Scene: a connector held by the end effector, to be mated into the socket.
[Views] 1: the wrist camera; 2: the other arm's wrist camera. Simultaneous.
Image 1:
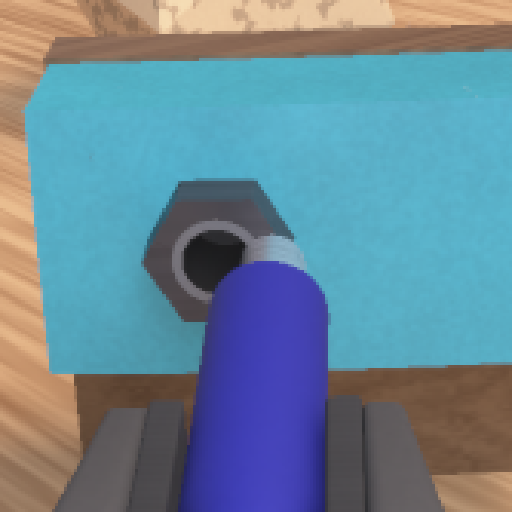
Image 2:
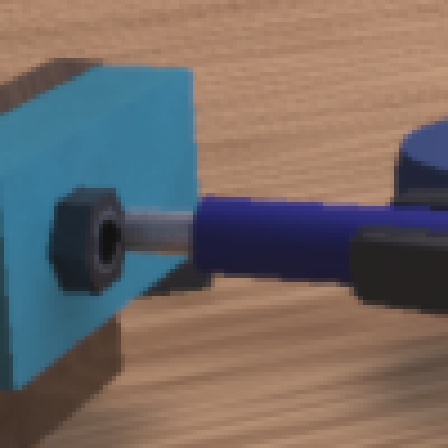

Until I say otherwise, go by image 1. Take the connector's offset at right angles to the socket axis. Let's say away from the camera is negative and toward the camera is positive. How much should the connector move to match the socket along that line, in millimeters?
-0.9 mm
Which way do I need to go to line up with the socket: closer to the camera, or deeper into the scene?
Deeper into the scene.
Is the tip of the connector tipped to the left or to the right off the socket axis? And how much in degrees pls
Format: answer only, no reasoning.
0°
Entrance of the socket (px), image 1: (217, 262)
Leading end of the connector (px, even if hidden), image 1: (273, 260)
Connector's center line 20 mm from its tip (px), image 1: (264, 365)
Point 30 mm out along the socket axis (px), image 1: (191, 430)
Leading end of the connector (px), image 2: (124, 229)
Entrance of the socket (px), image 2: (107, 241)
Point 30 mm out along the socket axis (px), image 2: (337, 258)
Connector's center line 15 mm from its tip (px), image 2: (235, 237)
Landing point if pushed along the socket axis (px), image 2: (123, 229)
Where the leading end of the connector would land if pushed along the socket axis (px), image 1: (273, 259)
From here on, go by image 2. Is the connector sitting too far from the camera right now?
Yes
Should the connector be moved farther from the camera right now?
No
